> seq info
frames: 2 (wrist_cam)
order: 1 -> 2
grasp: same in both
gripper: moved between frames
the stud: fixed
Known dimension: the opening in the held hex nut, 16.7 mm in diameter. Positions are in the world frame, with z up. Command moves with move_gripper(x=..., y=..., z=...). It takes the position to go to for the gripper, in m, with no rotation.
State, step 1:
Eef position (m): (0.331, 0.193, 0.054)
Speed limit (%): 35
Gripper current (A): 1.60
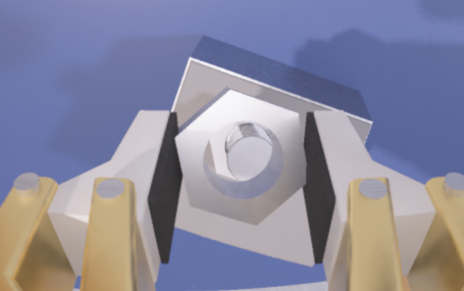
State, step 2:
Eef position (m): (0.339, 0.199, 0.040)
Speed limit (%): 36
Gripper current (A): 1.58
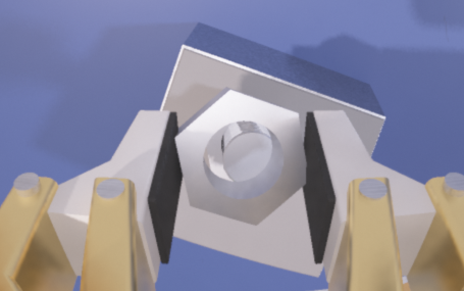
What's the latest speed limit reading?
36%

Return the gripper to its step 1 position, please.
move_gripper(x=0.331, y=0.193, z=0.054)
